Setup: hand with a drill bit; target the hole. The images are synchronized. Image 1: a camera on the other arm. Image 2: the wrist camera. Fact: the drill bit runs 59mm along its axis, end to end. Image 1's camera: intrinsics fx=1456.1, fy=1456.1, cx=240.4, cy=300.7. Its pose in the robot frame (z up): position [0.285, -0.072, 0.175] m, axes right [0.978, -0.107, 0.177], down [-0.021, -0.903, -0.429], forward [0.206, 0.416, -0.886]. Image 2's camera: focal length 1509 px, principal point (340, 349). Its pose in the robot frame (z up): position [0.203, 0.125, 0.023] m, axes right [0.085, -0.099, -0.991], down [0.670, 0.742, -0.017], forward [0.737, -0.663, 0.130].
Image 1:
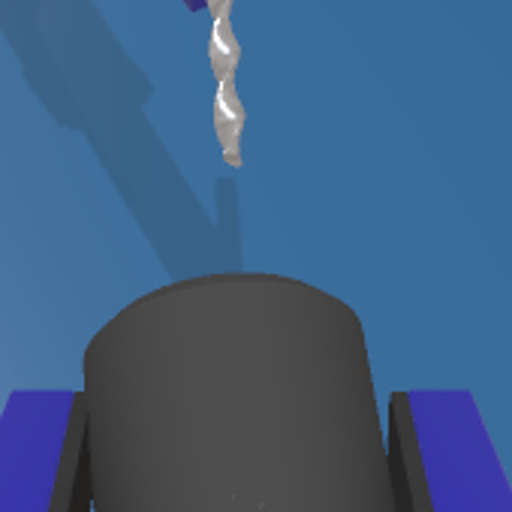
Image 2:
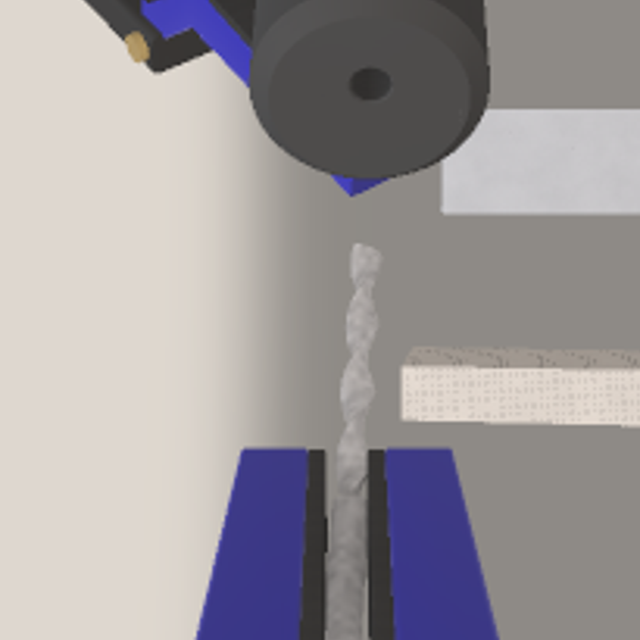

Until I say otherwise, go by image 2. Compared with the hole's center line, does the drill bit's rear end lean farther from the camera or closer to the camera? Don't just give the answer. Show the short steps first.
If it were straight, the drill bit would be seen about 44° from end-on
It's seen about 47° from end-on
Its rear end leans 47 - 44 = 3° farther from the camera, so its leading end points closer to the camera
Answer: farther

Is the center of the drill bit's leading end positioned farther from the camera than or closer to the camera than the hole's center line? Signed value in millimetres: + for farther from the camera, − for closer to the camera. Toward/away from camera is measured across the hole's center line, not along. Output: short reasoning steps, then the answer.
Image 2: leading end at (367, 251), hole at (371, 86)
Image 1: leading end at (232, 159), hole at (199, 334)
Let g be the gap along the axis, d the offset away from image 2's camera, and s the offset to the right in image 2
s ≈ -0.2 mm
In image 2 it looks 17.7 mm out along the axis: 0.61 g + 0.79 d = 17.7
In image 1 it looks 18.5 mm out along the axis: 0.88 g - 0.06 d - 0.47 s = 18.5
Solving: g = 21.3 mm, d = 5.9 mm
Answer: 5.9

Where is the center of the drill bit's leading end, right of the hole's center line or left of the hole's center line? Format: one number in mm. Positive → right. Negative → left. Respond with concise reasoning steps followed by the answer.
Leading end at (367, 251), hole at (371, 86)
Gap along the axis ≈ 21.2 mm
Pushed straight in, it lands at (368, 126)
Its miss has a component of 2.1 px left
Scale that way ≈ 8.59 px/mm
Offset = 2.1 / 8.59 = 0.2 mm
Answer: -0.2
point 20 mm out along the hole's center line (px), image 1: (179, 172)
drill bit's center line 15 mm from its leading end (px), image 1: (224, 47)
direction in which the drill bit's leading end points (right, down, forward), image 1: [0.06, 0.89, -0.46]
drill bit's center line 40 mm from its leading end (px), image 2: (346, 571)
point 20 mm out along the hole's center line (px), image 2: (370, 203)
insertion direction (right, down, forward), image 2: [0.02, -0.74, 0.67]
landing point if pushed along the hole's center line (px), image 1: (256, 329)
